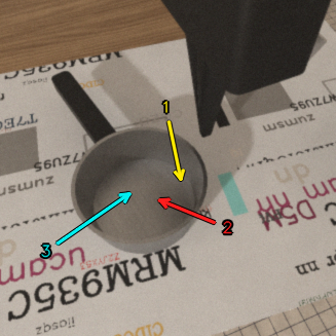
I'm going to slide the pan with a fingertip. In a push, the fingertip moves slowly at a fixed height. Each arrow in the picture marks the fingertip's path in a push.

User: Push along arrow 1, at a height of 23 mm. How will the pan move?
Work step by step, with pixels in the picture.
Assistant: The push goes from [168, 121] to [180, 179].
In the picture, it goes mostly down.
The center of mass is at [137, 186]. Projected to the push's height, it's at [136, 182].
The push's line passes right of the center of mass.
Pushing down, right of the center of mass, turns it clockwise.
Answer: It slides, and turns clockwise by about 35° (seen from above).
